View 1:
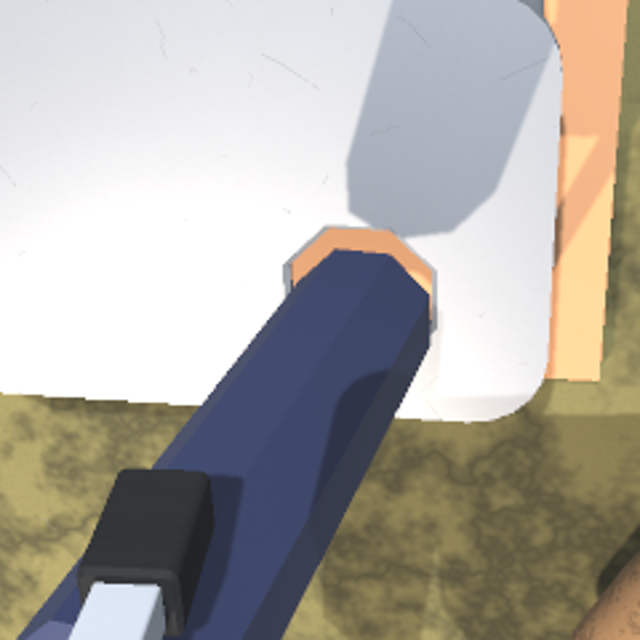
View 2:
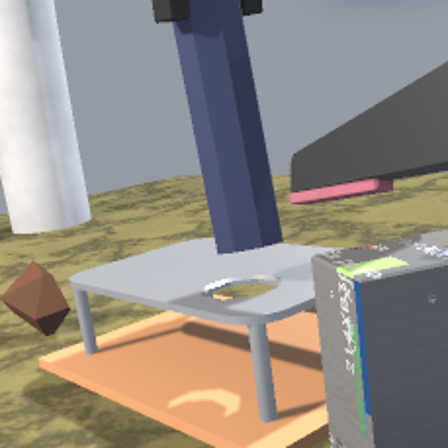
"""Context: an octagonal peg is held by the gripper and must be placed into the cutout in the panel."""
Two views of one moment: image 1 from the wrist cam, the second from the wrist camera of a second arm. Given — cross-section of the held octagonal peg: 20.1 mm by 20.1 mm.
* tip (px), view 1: (363, 313)
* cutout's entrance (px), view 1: (360, 296)
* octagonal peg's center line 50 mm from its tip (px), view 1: (239, 507)
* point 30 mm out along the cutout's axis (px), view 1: (328, 401)
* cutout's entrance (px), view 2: (241, 286)
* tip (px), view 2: (250, 247)
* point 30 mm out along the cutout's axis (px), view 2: (229, 190)
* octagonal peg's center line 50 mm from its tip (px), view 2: (219, 81)
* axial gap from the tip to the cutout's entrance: 11.8 mm
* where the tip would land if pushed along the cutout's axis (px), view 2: (255, 284)
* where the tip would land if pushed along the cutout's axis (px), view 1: (374, 276)
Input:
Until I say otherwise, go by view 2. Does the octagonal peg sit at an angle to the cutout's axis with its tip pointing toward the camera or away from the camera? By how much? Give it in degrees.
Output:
toward, 7.7 degrees
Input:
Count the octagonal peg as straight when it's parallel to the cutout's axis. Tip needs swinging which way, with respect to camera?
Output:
Away from the camera.
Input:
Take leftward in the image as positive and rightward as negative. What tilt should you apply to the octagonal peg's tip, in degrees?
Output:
3.4°
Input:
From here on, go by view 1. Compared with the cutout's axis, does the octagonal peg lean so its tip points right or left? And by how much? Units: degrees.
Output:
right, 8.4 degrees
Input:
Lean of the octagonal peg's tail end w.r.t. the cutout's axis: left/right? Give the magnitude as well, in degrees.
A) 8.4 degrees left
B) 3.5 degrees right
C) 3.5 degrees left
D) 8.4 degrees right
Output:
A
